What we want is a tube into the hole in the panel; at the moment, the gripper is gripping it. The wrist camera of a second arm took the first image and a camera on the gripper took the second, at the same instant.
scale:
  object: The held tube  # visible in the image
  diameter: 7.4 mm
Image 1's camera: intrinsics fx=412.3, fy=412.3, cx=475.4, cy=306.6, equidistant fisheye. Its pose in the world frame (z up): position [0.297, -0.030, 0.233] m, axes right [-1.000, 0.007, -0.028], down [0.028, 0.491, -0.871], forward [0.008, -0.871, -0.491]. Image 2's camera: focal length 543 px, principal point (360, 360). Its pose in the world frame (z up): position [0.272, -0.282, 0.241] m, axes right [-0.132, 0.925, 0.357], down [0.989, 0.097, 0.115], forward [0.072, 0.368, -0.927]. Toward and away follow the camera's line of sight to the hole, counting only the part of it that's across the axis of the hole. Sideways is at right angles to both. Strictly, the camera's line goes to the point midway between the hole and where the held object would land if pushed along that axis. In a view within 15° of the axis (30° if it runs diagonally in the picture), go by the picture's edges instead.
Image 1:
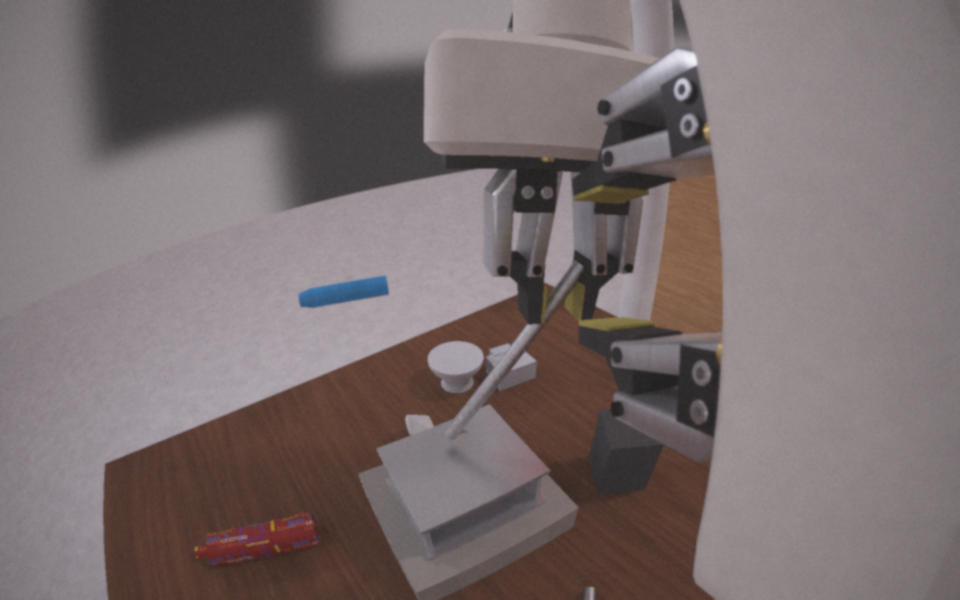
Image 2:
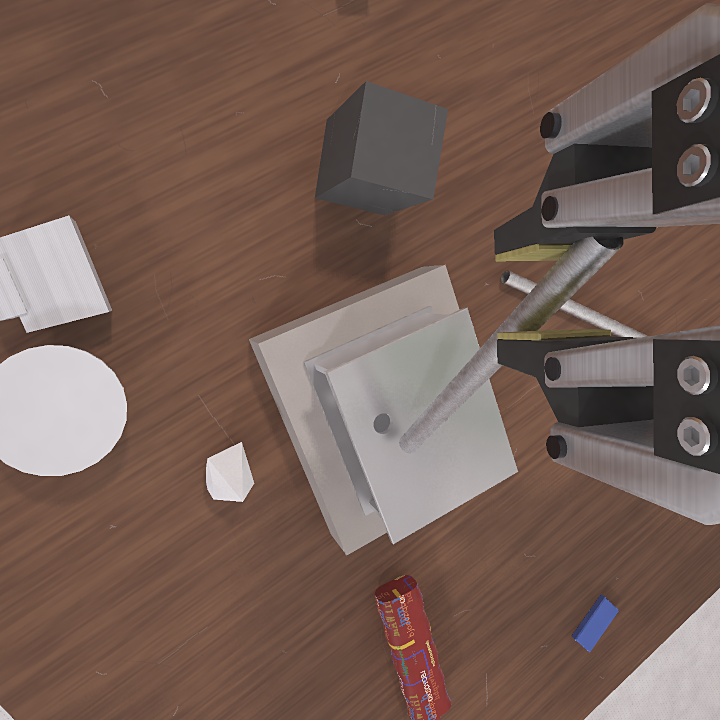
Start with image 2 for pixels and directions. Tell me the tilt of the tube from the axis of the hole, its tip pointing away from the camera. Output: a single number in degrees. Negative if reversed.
22.6

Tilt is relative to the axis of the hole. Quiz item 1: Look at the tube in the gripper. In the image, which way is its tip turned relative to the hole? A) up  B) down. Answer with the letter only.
B

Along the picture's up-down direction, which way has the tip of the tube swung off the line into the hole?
Downward

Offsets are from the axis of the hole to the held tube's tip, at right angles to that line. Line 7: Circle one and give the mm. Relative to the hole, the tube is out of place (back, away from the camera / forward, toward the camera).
Back, away from the camera, 10 mm

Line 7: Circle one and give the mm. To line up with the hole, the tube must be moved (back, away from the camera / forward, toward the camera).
Forward, toward the camera, 10 mm
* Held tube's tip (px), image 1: (449, 435)
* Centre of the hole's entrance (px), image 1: (460, 433)
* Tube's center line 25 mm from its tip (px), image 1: (474, 404)
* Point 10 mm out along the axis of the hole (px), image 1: (459, 421)
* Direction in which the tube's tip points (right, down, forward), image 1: [-0.55, 0.78, 0.30]
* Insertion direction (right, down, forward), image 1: [0.03, 0.87, 0.49]
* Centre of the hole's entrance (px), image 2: (383, 423)
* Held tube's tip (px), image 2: (408, 443)
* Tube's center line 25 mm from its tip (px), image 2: (433, 417)
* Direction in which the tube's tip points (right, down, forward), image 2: [-0.26, 0.48, 0.84]
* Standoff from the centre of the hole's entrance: 8 mm
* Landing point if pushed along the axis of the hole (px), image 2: (399, 438)
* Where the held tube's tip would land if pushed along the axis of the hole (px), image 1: (450, 444)

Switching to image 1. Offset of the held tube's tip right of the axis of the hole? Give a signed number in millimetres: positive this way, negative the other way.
-6

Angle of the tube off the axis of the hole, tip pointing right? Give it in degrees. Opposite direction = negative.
-35.3

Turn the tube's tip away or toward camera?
away

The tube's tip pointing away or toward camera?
toward
